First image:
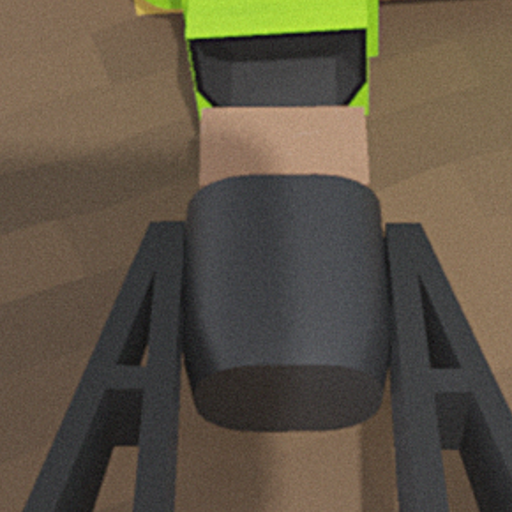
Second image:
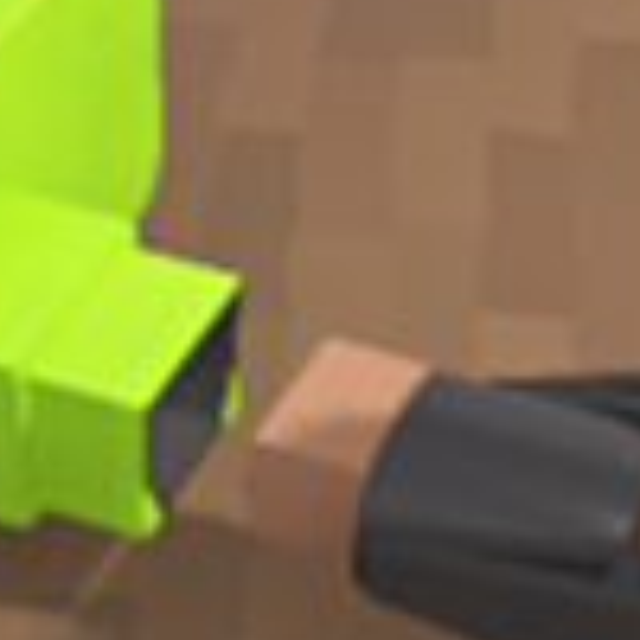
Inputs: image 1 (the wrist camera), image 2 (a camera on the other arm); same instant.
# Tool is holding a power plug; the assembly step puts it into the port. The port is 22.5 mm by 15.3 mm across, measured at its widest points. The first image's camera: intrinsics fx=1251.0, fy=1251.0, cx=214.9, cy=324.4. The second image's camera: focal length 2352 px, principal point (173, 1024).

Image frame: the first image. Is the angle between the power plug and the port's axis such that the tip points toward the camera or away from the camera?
Toward

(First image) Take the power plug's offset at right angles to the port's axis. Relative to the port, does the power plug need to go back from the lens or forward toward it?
Forward toward the lens, 1.1 mm.

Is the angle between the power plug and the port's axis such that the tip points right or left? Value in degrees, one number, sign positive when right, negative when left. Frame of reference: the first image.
-1

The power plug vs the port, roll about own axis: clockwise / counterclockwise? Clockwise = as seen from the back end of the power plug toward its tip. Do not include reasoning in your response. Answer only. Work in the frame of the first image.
Clockwise

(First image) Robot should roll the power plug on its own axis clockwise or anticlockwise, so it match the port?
anticlockwise
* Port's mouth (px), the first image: (280, 77)
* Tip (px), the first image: (281, 141)
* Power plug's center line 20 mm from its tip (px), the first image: (284, 260)
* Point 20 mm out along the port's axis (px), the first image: (280, 186)
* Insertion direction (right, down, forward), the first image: [0.03, -0.84, 0.54]
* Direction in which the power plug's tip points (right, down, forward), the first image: [0.01, -0.86, 0.51]
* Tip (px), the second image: (283, 442)
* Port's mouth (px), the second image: (192, 408)
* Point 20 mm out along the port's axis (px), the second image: (358, 456)
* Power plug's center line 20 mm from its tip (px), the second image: (452, 495)
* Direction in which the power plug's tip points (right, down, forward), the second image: [-0.91, -0.34, 0.22]
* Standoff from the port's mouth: 11.0 mm
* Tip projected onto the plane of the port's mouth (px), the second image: (192, 416)
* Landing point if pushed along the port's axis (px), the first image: (281, 82)

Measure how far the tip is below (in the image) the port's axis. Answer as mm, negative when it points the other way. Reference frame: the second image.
0.8

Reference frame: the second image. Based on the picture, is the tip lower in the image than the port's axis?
Yes
